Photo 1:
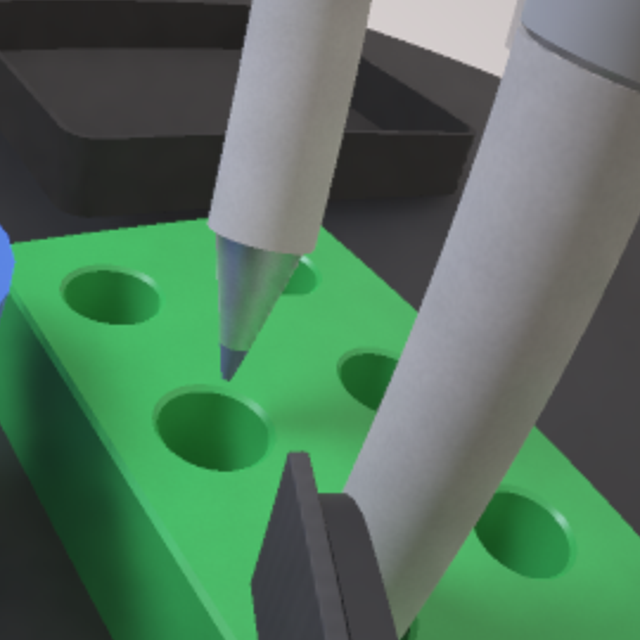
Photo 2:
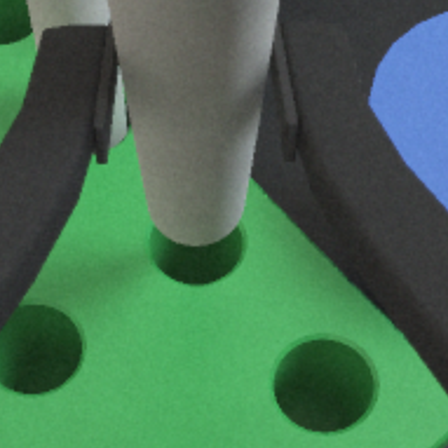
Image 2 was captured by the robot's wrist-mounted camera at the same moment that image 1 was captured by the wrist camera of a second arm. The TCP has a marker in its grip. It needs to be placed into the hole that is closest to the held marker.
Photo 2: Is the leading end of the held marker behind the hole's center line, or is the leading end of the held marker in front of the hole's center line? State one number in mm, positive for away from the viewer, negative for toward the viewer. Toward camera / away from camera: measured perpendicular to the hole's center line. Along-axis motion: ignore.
-3
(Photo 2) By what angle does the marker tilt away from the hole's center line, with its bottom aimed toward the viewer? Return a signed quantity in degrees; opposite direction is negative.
-15
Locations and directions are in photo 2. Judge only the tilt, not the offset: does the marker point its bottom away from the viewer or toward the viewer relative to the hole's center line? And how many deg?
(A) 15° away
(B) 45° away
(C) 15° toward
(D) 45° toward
A
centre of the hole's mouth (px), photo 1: (214, 425)
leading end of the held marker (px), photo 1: (226, 378)
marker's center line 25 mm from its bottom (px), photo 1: (259, 243)
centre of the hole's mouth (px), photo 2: (196, 240)
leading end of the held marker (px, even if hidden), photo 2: (196, 232)
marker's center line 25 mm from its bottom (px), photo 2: (195, 200)
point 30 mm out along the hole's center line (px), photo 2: (195, 168)
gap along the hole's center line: 9 mm
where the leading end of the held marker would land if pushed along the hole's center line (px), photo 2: (196, 251)
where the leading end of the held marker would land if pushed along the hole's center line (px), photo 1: (216, 416)
